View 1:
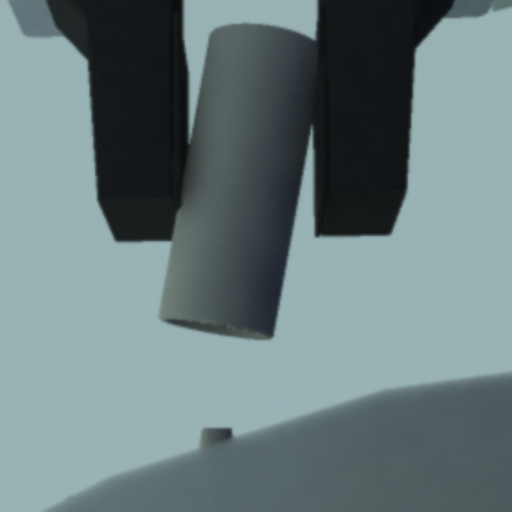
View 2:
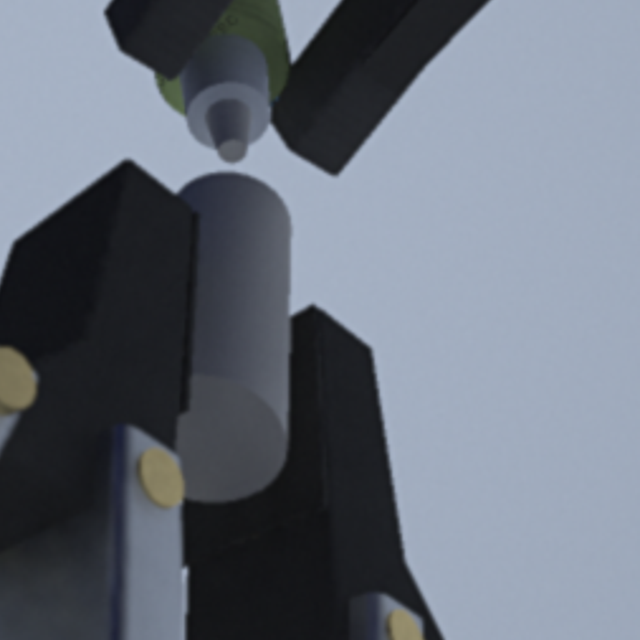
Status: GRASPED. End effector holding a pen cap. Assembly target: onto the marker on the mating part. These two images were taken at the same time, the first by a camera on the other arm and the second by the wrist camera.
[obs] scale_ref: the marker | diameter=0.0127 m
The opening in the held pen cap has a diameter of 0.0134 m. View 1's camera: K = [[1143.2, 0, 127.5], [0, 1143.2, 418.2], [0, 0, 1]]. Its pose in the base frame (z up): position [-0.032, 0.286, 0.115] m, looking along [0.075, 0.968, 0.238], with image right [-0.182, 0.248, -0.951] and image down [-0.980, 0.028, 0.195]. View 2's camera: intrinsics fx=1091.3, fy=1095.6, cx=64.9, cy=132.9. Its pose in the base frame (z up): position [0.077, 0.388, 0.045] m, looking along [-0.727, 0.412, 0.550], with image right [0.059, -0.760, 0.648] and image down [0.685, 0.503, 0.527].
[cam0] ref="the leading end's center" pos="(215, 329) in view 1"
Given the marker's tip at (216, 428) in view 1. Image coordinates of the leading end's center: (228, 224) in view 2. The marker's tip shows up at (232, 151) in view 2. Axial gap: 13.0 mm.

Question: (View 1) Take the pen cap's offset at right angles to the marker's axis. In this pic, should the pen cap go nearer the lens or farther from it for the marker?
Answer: Nearer

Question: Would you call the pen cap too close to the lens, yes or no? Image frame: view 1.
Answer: No

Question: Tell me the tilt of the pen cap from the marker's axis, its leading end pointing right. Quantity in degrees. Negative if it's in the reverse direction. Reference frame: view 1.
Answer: -11

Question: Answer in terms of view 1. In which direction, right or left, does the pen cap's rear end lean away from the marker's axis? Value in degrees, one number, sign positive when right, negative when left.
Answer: 11

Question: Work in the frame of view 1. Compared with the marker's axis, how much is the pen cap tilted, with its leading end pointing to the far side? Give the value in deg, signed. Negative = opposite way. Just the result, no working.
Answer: 1

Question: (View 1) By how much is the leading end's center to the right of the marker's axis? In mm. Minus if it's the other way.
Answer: 0.1

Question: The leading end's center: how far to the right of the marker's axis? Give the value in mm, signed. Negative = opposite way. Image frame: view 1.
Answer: 0.1
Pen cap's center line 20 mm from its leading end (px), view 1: (242, 179)
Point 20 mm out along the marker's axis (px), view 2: (244, 254)
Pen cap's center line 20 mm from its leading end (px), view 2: (216, 324)
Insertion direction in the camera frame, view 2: [0.05, -0.59, 0.81]
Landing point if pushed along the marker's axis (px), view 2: (221, 160)
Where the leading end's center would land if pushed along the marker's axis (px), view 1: (217, 428)

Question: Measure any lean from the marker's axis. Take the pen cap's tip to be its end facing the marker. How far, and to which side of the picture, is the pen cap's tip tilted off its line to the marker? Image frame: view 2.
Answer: 7° to the right

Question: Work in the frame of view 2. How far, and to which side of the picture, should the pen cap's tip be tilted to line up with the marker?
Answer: 7° to the left
